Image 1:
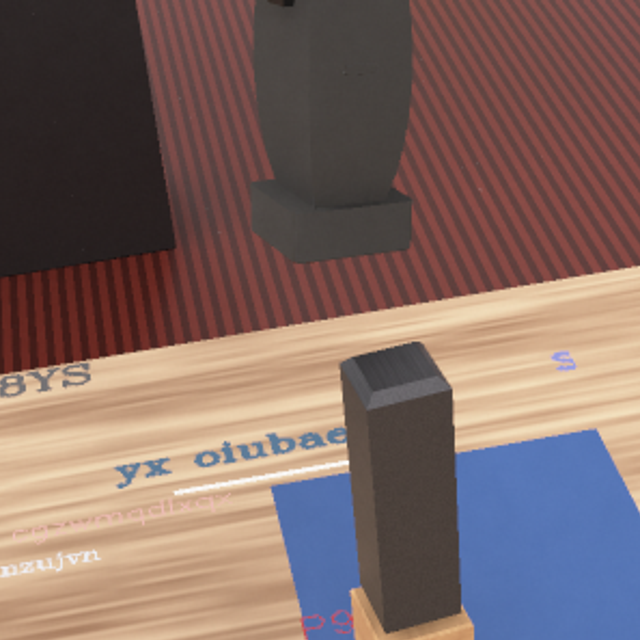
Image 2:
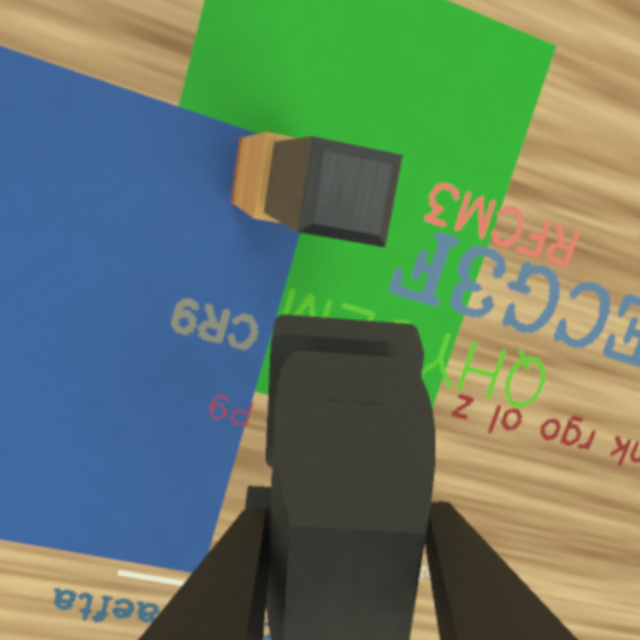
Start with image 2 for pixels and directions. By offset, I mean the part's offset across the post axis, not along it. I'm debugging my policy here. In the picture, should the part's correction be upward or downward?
Upward
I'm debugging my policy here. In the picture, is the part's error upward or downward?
Downward
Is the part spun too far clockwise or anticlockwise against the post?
anticlockwise
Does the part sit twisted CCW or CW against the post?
It sits twisted 6.6° CCW.
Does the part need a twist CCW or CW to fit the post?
It needs a 6.6° twist CW.
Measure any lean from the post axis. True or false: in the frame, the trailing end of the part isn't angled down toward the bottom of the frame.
False
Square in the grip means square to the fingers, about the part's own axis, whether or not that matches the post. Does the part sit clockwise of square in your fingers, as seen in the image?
Yes
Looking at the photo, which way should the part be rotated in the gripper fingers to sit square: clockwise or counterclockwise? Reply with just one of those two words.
counterclockwise
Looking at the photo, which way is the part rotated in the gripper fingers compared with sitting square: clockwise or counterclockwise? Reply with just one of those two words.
clockwise
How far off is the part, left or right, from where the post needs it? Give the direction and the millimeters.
4.0 mm left
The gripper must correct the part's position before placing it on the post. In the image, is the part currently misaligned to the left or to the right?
To the left
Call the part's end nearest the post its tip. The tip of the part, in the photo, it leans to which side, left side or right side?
right
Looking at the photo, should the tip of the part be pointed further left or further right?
It should be pointed further left.
